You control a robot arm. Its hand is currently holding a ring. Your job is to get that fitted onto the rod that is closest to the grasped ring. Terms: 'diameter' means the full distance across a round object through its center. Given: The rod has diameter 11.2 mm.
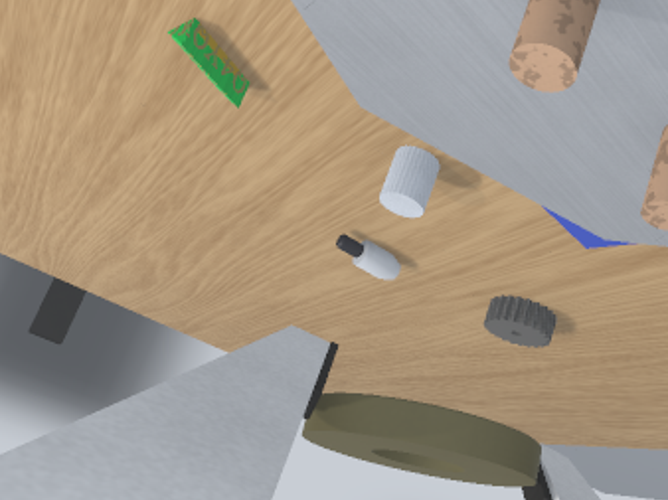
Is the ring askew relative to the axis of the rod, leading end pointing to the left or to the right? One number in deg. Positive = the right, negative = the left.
-6

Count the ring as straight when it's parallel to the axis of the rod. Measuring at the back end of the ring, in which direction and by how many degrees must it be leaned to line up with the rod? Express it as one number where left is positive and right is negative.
+6°

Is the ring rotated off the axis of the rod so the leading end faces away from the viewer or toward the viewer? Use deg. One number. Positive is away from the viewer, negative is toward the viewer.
-1

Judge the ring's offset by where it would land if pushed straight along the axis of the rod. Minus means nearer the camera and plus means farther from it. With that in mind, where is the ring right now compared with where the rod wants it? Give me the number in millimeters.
-1.4 mm
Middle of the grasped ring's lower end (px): (425, 426)
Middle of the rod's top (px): (542, 68)
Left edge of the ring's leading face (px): (311, 401)
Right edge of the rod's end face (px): (575, 79)
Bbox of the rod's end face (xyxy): [508, 43, 576, 92]
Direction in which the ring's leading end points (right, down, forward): [0.20, -0.95, 0.23]
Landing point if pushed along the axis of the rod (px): (544, 63)
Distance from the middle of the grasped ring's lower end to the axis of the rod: 1.4 mm
